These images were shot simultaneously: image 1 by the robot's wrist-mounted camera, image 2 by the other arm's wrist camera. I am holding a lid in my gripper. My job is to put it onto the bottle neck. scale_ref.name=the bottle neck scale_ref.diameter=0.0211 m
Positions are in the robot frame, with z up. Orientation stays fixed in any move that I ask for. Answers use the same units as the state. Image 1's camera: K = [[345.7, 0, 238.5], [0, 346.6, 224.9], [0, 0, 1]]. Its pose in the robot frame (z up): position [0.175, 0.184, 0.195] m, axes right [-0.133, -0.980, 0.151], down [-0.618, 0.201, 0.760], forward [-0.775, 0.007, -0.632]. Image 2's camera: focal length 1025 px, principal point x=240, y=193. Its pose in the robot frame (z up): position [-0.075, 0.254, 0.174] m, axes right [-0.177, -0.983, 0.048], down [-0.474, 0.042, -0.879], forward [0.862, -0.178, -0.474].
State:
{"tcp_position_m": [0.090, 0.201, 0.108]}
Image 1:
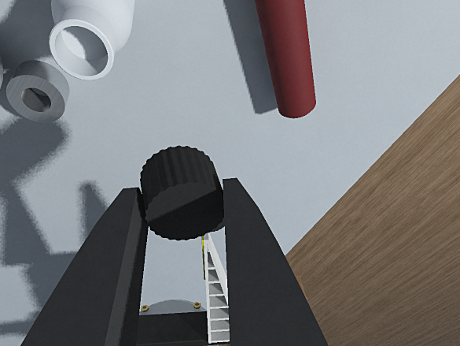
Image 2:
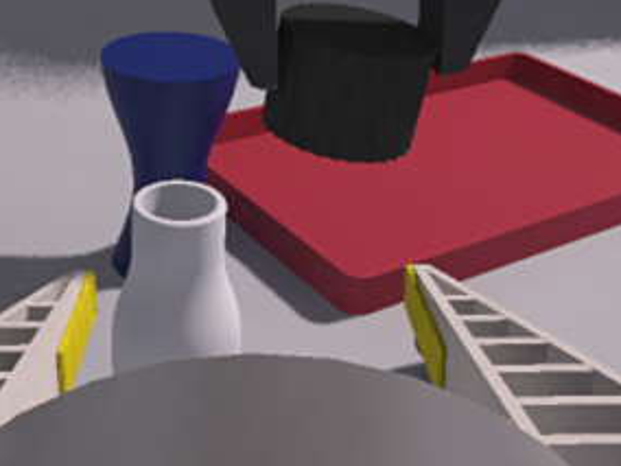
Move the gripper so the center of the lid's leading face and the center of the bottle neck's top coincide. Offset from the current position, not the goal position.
[0.036, 0.024, -0.034]
